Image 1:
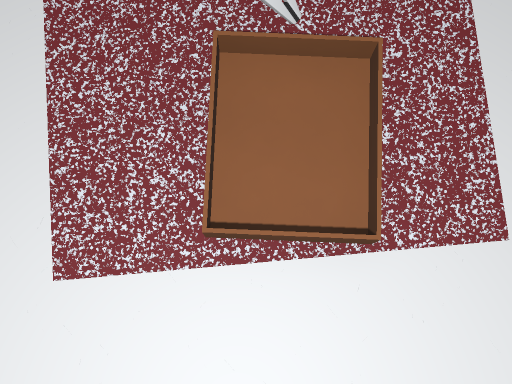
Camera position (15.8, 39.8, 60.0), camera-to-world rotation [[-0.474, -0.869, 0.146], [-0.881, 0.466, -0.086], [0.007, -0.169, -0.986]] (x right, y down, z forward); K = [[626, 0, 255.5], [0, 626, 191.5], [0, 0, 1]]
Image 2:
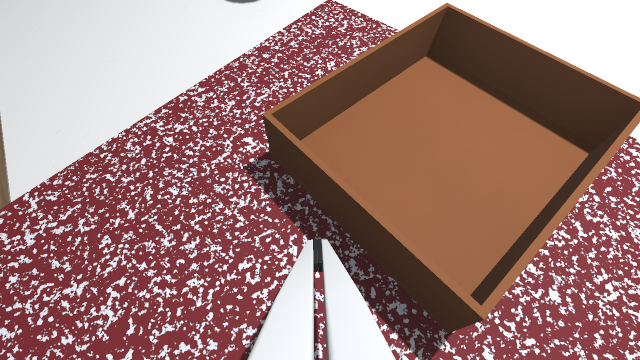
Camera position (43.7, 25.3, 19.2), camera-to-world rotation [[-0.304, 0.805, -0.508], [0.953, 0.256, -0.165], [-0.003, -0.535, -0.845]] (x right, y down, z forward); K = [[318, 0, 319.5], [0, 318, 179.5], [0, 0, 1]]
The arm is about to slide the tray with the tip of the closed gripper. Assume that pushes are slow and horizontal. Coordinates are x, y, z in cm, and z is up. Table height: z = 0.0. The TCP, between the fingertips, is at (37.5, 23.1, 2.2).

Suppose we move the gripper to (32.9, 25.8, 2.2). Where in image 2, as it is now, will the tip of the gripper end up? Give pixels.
(380, 188)

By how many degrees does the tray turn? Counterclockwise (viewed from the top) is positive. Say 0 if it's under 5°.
0
